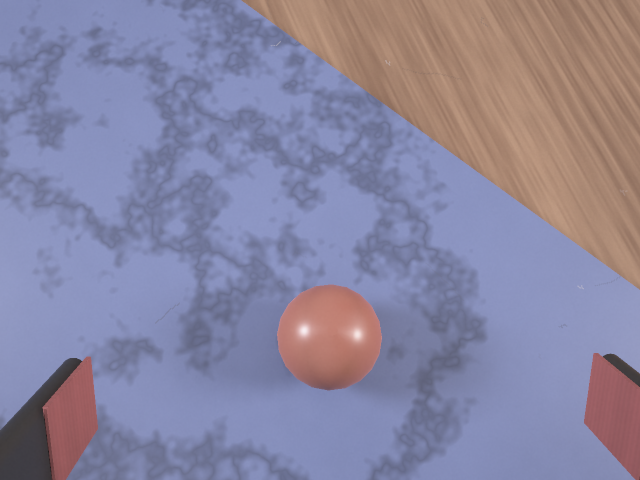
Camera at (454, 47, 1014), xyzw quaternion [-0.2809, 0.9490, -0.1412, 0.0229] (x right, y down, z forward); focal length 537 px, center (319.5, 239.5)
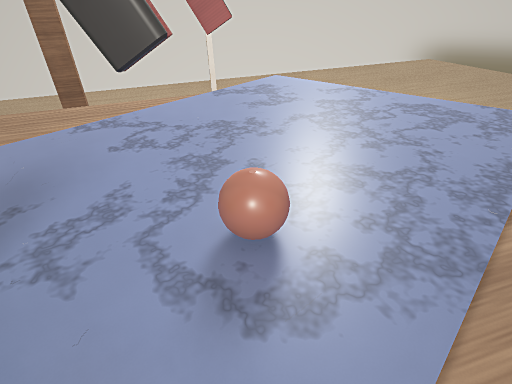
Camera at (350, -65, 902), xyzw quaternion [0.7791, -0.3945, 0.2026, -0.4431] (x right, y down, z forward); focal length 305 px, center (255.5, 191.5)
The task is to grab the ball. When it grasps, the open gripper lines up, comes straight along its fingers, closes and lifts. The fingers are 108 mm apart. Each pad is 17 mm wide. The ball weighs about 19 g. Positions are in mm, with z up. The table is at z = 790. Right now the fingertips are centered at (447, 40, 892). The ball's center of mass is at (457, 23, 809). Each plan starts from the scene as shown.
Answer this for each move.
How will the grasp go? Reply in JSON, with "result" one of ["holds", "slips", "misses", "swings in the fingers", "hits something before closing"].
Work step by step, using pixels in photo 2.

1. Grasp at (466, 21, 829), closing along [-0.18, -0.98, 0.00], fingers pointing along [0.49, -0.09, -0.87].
Open fingertips: (207, 138) and (354, 205)
Their height above the table: 39 mm
Way in: clear.
The fingers overlap it by 5 mm from their tips.
They meet a corner or a slope.
That's too steep for friction to hold.
Answer: {"result": "slips"}

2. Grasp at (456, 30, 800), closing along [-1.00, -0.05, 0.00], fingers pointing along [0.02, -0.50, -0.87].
Open fingertips: (172, 272) and (290, 174)
Their height above the table: 10 mm
Way in: clear.
The fingers overlap it by 24 mm from their tips.
Width at the pads: 38 mm
Once gripped, the pads press on it about 5° from head-on.
Weight: about 19 g
Center of mass: (253, 203)
The pads can hold that.
Answer: {"result": "holds"}
